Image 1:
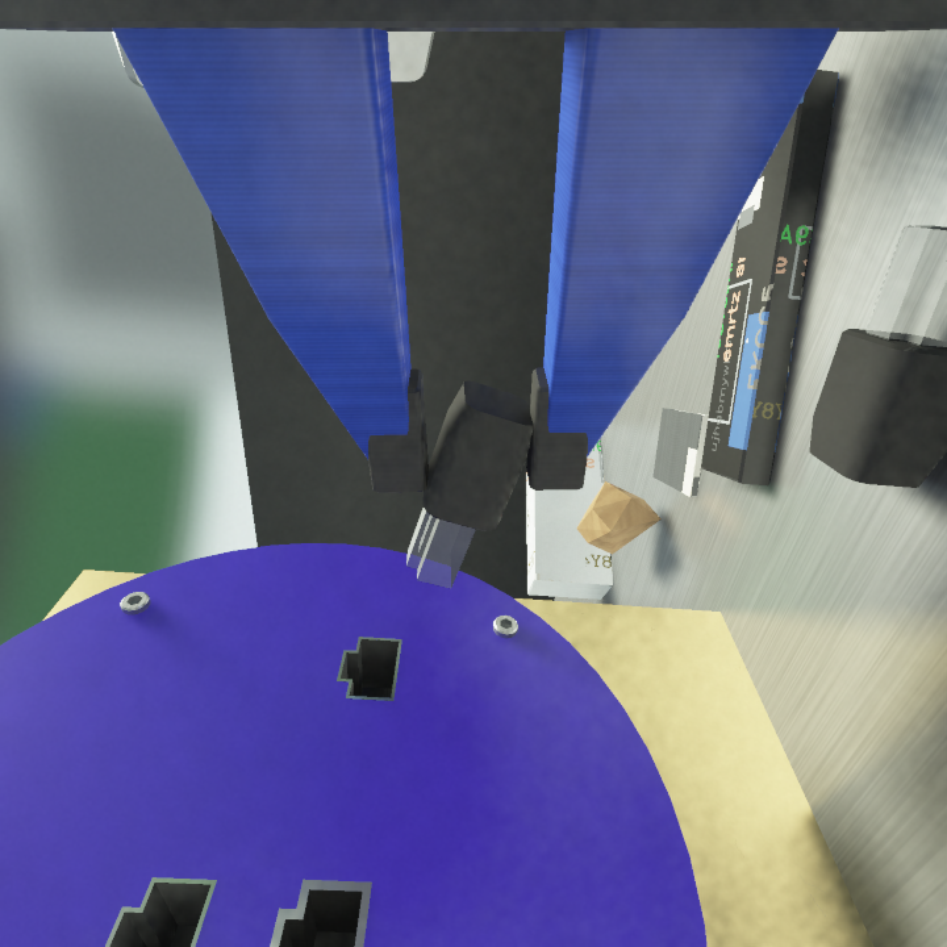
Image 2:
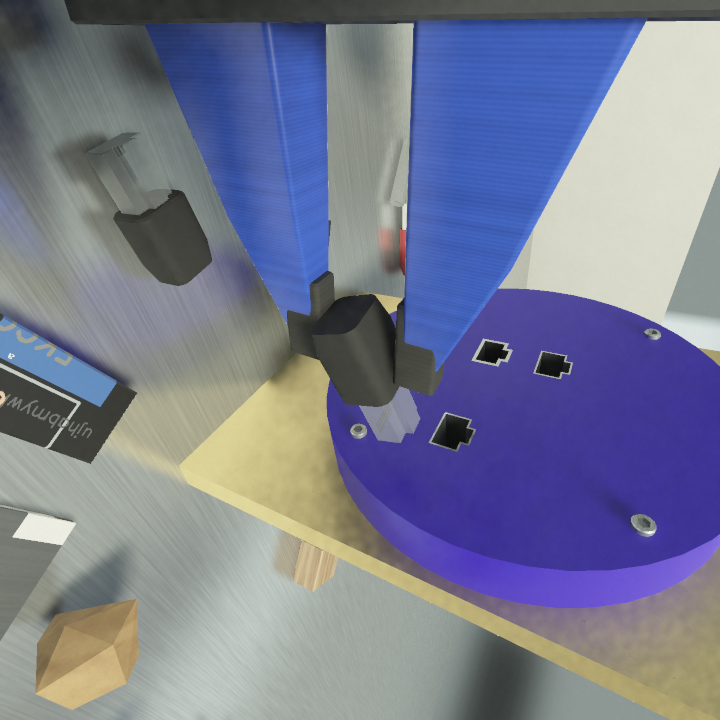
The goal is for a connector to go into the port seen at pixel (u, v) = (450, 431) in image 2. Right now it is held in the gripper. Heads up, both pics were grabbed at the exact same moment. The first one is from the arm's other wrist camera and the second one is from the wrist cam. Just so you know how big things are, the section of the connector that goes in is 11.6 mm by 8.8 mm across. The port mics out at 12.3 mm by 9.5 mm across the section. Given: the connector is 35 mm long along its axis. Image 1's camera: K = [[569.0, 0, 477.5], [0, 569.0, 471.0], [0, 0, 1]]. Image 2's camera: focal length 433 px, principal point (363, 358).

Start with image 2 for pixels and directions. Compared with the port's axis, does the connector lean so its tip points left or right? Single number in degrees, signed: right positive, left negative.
+16
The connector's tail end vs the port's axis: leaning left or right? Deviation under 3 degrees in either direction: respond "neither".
left
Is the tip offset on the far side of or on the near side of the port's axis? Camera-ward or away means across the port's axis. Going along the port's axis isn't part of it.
near side
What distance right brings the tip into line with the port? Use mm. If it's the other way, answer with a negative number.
+14.1
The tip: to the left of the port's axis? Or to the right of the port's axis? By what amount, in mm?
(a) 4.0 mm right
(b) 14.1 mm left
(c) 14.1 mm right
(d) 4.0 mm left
b
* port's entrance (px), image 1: (375, 667)
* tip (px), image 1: (434, 566)
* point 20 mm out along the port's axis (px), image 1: (374, 590)
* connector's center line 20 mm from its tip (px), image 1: (468, 479)
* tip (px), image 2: (398, 424)
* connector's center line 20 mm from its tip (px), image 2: (369, 367)
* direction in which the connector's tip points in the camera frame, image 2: [0.37, 0.75, 0.55]
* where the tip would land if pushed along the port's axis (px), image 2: (400, 456)
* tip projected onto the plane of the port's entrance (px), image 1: (431, 610)
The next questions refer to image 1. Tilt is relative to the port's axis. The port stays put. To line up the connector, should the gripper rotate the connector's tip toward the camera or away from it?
Rotate the tip 6° away from the camera.
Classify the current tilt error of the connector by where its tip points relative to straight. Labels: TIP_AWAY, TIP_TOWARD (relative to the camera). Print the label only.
TIP_TOWARD
